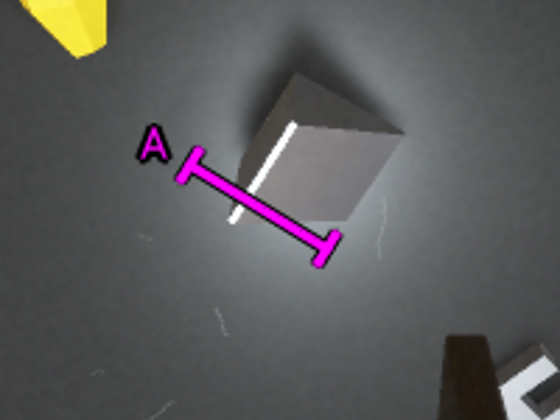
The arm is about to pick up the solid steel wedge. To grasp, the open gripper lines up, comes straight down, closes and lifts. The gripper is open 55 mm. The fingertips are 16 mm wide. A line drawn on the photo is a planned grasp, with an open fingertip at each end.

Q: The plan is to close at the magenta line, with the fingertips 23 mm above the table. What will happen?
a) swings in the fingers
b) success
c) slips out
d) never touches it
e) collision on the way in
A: a
